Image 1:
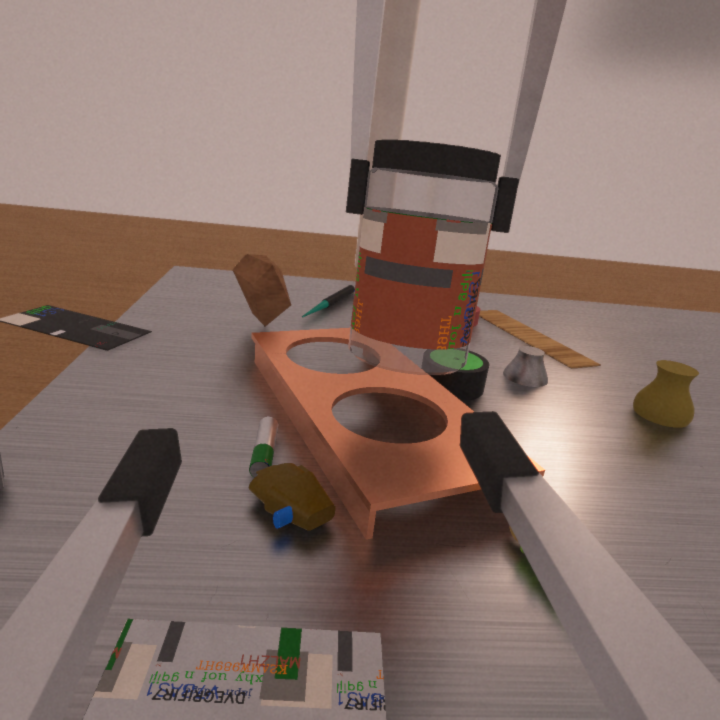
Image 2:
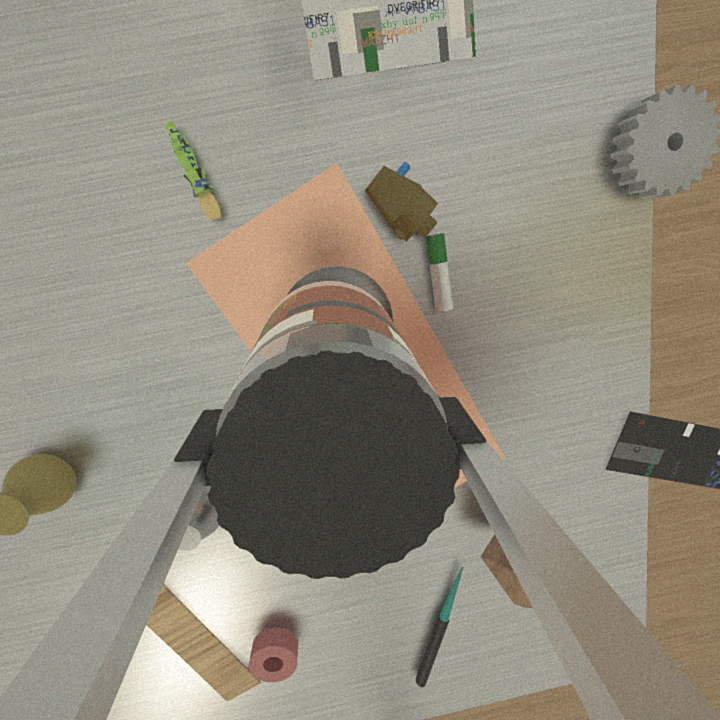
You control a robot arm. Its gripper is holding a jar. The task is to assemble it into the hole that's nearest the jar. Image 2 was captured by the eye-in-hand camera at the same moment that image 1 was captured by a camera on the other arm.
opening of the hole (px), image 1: (389, 412)
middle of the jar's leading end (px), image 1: (406, 356)
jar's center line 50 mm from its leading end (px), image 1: (420, 260)
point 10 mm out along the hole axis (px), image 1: (392, 396)
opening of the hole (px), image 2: (337, 324)
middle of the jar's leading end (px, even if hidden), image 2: (330, 345)
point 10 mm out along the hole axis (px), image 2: (338, 328)
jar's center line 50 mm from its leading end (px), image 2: (332, 390)
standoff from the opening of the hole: 0.032 m
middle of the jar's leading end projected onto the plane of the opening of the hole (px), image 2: (329, 332)
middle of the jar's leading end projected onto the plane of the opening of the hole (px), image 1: (398, 410)

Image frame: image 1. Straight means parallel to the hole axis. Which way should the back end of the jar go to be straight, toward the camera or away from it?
Toward the camera, by 5°.

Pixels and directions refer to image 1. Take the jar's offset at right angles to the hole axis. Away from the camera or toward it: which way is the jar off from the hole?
away

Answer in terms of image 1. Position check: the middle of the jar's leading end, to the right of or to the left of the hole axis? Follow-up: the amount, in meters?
right, 0.005 m

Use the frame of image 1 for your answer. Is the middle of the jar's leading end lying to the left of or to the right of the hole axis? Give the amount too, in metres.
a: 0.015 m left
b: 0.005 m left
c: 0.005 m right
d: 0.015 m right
c
